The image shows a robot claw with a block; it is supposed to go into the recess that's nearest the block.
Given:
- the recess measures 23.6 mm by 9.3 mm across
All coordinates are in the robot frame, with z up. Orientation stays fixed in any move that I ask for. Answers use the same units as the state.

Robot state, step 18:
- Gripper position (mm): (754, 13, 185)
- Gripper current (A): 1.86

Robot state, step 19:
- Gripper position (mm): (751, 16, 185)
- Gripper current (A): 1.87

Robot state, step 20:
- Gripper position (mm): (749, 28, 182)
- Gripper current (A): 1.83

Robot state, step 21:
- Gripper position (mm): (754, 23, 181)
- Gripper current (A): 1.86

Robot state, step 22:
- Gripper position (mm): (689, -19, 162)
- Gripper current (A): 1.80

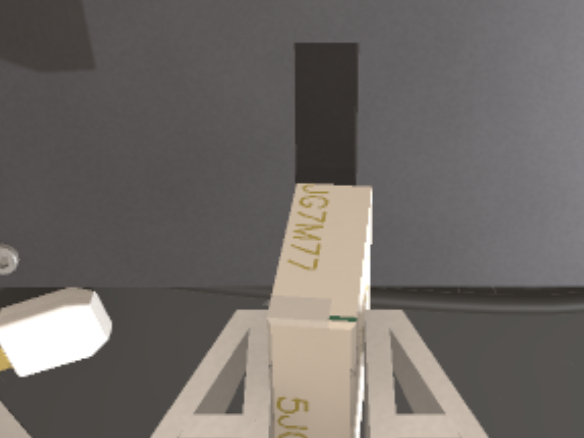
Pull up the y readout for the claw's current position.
-19 mm

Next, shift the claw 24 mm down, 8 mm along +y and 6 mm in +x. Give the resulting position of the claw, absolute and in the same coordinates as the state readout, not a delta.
(695, -11, 138)

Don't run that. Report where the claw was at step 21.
(754, 23, 181)
